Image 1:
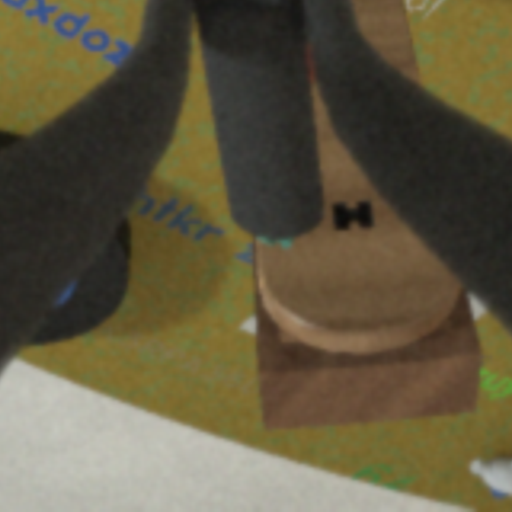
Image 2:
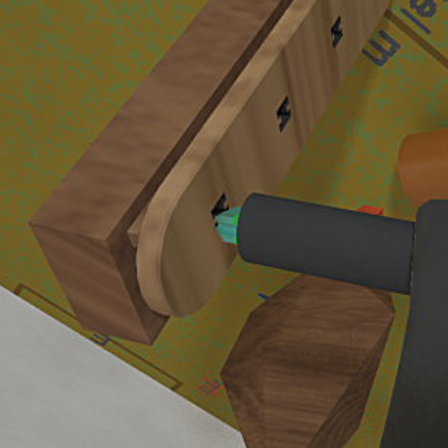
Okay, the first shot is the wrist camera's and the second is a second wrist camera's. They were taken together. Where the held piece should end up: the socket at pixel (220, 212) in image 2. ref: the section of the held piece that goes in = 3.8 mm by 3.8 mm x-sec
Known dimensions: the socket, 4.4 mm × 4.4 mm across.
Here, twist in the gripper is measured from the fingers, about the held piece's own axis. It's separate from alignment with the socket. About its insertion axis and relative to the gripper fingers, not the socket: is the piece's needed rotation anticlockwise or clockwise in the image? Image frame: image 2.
anticlockwise

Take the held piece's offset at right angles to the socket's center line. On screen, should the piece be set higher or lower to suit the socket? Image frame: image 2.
higher

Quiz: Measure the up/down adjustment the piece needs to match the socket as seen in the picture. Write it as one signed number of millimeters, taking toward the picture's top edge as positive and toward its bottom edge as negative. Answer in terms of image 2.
+1 mm

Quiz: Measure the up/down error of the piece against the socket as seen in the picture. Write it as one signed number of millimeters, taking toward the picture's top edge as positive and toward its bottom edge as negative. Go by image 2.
-1 mm

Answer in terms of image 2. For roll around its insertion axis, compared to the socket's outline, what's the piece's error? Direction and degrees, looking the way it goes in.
Clockwise 24°

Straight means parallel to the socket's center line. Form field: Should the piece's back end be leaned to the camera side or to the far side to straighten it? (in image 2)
The back end should be leaned 2° to the far side.

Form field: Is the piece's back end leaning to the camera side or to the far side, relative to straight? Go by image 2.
The back end leans 2° to the camera side.

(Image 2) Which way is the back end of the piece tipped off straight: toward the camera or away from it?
The back end is tipped toward the camera.

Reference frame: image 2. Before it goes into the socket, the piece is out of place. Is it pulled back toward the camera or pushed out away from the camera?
Pulled back
